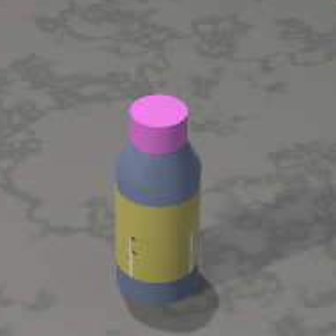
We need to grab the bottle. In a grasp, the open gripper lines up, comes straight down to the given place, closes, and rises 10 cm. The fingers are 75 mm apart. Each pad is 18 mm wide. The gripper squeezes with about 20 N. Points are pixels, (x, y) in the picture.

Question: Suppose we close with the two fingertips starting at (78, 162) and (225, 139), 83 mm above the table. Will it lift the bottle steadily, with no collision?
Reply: Yes
